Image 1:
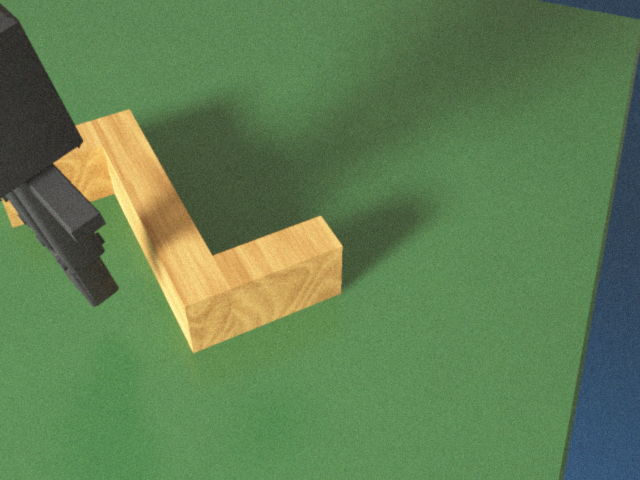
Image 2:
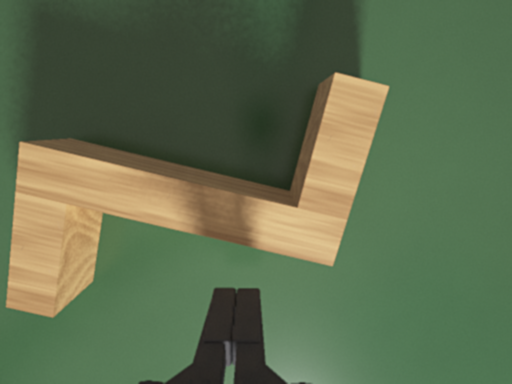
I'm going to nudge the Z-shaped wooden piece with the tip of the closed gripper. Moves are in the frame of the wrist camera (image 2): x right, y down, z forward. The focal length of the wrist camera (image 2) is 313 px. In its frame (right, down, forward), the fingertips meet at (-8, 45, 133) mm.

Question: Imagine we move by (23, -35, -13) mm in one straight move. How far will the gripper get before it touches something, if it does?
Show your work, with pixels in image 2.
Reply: Path of the gripper's tip: (237, 299) to (294, 219)
Height above the table: 24 mm to 29 mm
After 20 mm, a finger hits the Z-shaped wooden piece at (284, 251).
Answer: About 20 mm

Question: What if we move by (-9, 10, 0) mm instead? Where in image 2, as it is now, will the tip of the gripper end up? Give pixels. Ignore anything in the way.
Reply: (215, 321)
